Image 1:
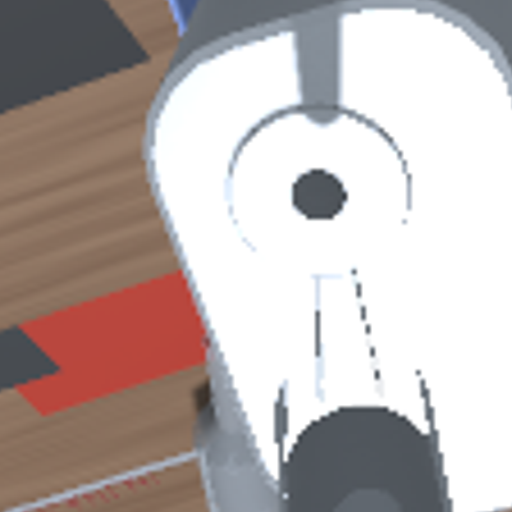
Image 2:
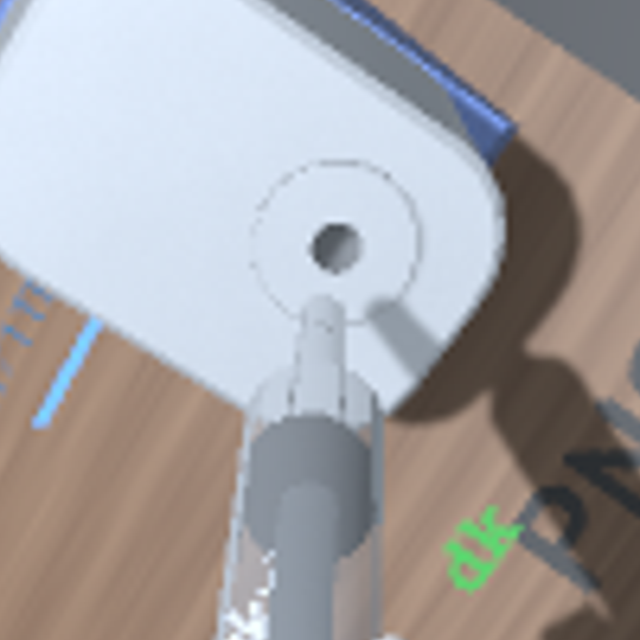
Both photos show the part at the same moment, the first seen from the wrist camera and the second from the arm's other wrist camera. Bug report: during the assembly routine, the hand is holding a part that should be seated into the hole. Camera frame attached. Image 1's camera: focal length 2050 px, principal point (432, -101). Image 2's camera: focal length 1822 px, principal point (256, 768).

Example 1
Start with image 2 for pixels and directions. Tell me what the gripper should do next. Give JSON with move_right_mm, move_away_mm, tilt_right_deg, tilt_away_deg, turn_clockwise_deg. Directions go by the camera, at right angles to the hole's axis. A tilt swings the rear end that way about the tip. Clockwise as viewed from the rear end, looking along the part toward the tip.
{"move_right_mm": 2.8, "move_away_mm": -0.4, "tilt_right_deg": 7, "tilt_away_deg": -3, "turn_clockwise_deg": 0}
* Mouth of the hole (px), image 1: (318, 195)
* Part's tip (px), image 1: (335, 278)
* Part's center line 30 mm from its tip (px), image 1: (360, 469)
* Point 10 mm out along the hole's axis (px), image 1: (308, 242)
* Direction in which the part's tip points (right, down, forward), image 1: [-0.10, -0.27, 0.96]
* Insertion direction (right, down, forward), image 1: [0.03, -0.27, 0.96]
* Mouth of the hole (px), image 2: (337, 248)
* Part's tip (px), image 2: (322, 313)
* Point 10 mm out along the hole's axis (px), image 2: (345, 281)
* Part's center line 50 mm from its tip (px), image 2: (301, 604)
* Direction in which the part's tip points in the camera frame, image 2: [0.06, -0.62, 0.78]
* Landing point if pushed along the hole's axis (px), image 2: (311, 259)
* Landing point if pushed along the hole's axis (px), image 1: (348, 203)

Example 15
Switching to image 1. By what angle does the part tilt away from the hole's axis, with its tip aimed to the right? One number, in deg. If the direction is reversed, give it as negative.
-8

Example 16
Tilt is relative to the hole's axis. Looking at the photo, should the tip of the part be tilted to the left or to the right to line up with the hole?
To the right.
